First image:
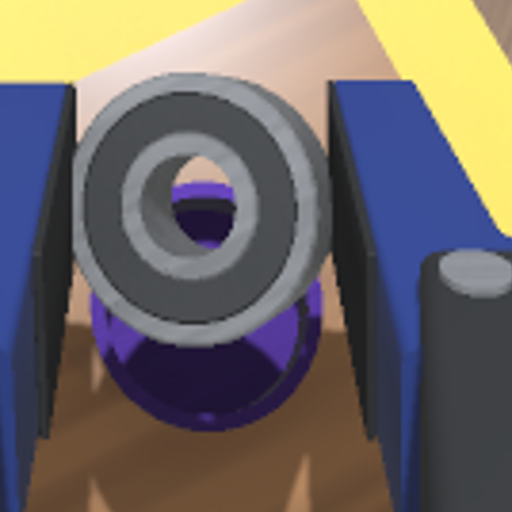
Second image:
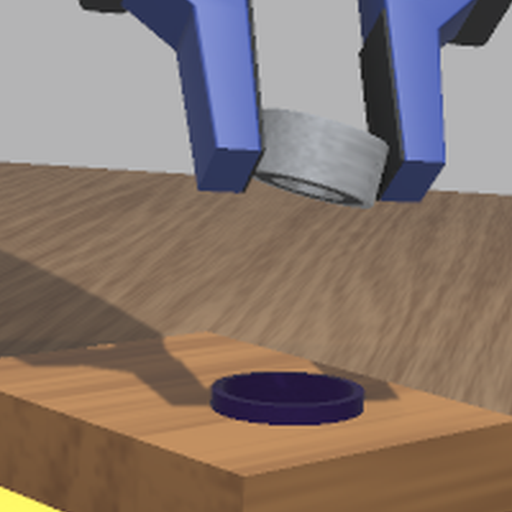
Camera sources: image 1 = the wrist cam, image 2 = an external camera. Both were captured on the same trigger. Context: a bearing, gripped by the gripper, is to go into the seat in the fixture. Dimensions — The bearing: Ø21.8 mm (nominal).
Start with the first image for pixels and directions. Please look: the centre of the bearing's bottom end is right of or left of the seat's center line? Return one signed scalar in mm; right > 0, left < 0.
-0.6
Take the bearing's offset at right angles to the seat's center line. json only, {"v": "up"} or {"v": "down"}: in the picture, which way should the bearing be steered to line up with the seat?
{"v": "down"}
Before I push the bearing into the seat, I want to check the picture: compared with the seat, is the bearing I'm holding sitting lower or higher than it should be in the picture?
higher
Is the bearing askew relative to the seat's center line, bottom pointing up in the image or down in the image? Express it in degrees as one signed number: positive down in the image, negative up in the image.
-10
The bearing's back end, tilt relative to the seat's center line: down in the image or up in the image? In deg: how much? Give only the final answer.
down, 10 degrees
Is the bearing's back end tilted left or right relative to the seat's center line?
left
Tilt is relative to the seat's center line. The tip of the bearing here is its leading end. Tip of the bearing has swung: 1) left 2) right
2
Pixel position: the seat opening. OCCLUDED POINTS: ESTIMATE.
(206, 302)
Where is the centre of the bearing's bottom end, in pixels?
(215, 200)
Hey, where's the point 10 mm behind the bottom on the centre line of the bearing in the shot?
(188, 205)
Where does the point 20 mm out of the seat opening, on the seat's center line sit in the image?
(215, 284)
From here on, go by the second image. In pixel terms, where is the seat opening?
(288, 388)
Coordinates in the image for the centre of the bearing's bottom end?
(308, 189)
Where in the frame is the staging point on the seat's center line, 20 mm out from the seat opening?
(292, 272)
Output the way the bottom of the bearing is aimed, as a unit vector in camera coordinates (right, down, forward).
[-0.25, 0.96, -0.11]
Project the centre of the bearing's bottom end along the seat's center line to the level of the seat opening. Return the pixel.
(300, 395)
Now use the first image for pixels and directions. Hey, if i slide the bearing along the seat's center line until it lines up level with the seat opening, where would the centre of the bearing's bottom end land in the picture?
(200, 247)
